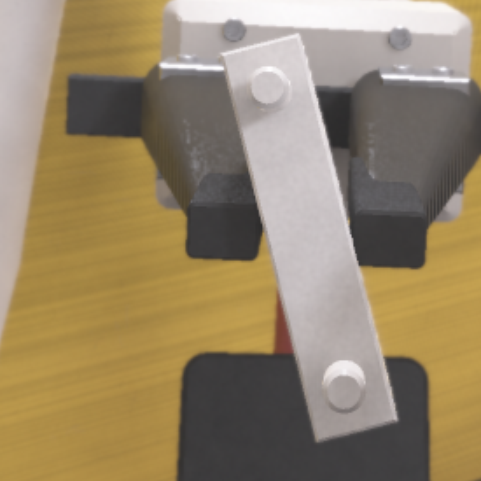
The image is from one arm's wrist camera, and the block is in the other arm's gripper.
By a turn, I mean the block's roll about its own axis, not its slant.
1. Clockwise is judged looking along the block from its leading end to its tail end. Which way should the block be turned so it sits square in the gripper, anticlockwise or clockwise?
clockwise

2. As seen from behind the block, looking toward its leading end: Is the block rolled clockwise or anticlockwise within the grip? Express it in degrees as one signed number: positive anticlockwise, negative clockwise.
-17

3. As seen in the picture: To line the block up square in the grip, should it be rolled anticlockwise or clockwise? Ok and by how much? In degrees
17 degrees clockwise

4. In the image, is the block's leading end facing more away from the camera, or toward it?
toward
